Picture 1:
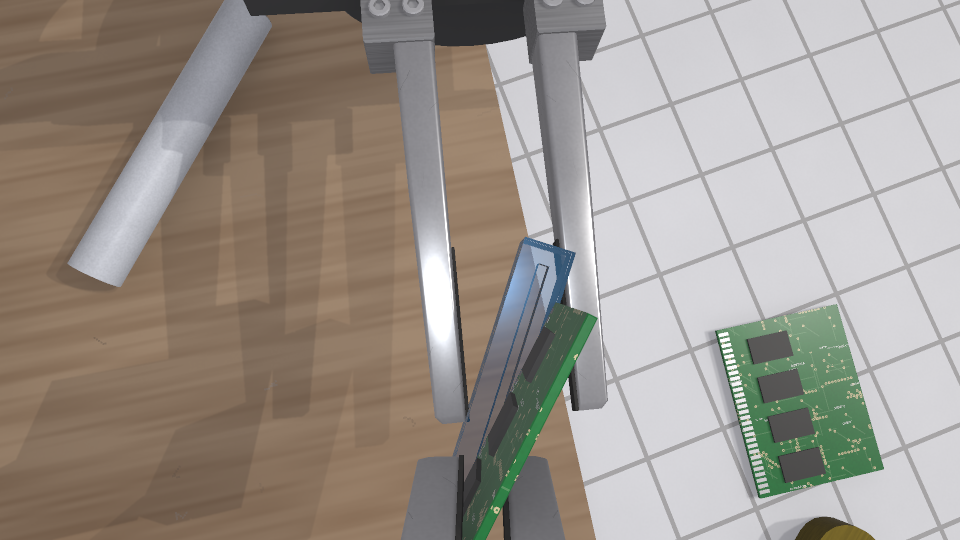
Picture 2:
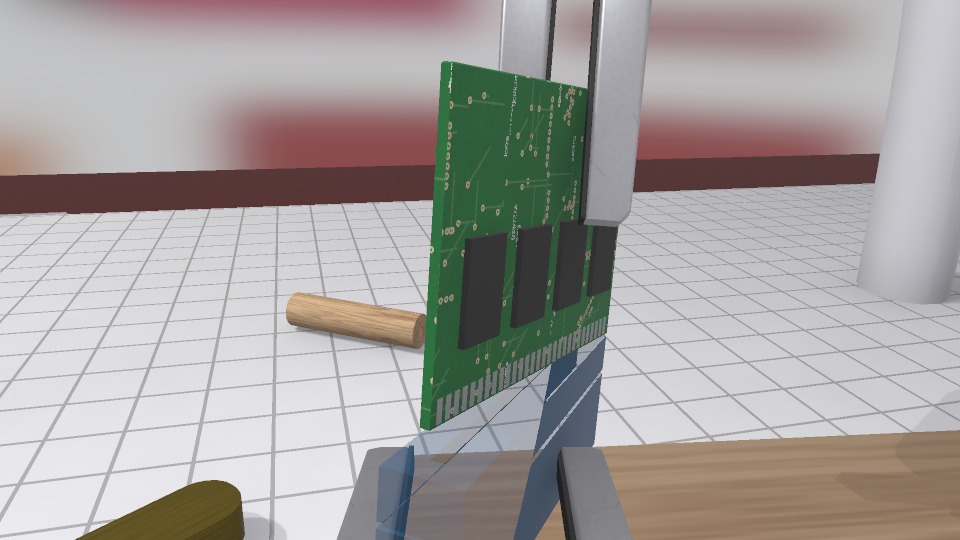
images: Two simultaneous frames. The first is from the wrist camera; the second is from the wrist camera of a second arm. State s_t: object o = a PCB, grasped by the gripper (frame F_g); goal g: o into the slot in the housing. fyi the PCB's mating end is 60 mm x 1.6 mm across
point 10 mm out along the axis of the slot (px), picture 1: (500, 414)
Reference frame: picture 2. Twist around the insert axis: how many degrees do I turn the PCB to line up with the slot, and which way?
9°, counterclockwise
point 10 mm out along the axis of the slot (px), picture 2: (528, 322)
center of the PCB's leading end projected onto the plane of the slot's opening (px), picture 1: (492, 434)
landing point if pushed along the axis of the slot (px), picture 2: (532, 372)
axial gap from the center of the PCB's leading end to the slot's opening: 0.2 mm
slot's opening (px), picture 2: (522, 383)
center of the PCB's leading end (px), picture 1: (492, 434)
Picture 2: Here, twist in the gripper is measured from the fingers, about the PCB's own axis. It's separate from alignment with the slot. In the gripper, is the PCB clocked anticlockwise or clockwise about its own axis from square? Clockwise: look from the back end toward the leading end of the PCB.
clockwise
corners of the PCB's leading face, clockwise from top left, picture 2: (424, 426), (597, 333), (604, 335), (433, 429)
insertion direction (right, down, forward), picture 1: [0.00, 0.02, 1.00]
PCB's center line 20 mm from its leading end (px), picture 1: (493, 459)
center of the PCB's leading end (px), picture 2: (532, 371)
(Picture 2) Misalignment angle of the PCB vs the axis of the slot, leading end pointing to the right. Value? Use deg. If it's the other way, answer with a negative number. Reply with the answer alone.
0
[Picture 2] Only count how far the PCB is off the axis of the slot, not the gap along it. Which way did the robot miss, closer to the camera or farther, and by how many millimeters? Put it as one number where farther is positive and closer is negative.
+5.9 mm
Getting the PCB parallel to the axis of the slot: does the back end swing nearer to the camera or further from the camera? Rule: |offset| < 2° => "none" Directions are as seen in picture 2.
none
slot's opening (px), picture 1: (499, 405)
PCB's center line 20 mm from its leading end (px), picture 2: (543, 252)
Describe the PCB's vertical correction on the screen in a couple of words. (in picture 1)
Move it up
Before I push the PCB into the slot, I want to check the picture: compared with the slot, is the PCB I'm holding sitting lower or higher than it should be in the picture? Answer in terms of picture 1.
lower
